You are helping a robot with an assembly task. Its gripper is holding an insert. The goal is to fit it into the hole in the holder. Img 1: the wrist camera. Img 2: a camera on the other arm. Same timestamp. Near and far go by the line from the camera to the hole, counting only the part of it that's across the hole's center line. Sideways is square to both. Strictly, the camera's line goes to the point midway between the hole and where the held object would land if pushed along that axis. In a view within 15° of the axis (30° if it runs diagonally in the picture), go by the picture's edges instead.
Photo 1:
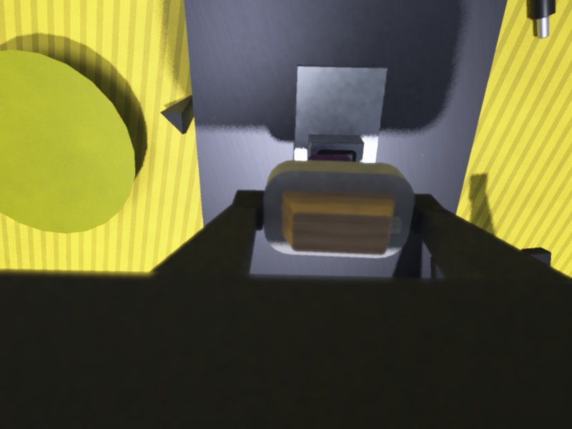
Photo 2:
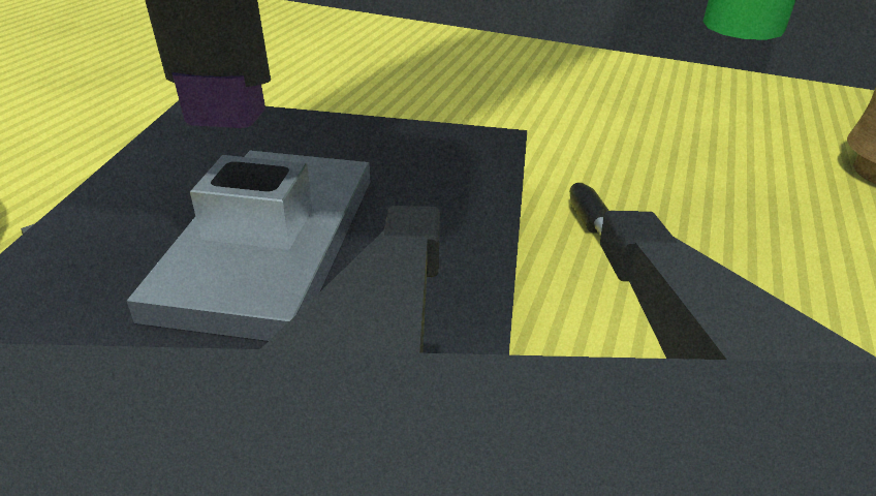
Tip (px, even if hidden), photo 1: (328, 169)
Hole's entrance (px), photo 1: (335, 163)
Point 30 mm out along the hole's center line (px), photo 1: (344, 185)
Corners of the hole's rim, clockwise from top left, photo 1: (317, 149), (357, 150), (354, 177), (315, 177)
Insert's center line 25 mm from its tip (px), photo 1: (332, 189)
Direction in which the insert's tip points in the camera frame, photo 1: [0.05, -0.42, 0.91]
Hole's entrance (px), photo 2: (250, 176)
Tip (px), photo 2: (226, 116)
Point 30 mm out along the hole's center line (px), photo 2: (233, 74)
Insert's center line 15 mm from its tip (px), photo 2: (214, 62)
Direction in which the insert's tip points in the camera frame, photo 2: [0.01, 0.81, 0.59]
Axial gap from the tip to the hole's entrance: 17 mm
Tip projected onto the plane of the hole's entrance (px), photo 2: (236, 169)
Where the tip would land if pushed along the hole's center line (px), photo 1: (325, 158)

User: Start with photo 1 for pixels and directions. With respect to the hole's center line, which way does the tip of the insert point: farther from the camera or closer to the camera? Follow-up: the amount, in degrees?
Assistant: 1.1° farther

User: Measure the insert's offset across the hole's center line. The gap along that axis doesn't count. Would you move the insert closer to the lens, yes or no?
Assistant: No

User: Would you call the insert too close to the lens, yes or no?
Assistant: Yes

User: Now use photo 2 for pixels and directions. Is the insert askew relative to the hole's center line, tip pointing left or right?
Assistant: Right

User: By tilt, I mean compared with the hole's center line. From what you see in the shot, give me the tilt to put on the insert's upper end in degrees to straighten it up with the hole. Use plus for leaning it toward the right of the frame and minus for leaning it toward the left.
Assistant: 1.9°
